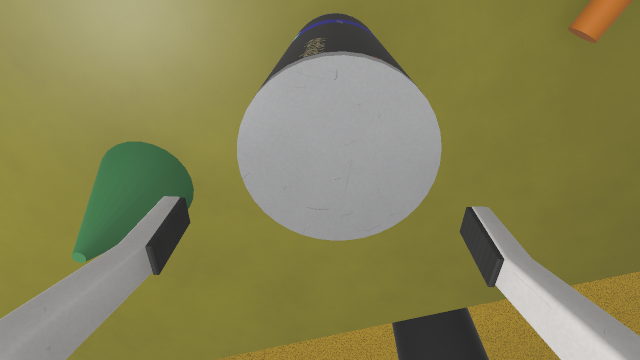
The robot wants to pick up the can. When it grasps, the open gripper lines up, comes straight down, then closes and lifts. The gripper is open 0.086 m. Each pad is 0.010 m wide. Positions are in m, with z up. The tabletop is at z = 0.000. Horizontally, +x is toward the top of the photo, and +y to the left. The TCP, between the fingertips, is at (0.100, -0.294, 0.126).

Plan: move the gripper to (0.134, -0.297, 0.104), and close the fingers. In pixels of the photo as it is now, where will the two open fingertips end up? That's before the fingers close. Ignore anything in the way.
(204, 84) and (473, 91)

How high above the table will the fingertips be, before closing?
0.104 m

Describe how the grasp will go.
It's held firmly, and lifts cleanly.
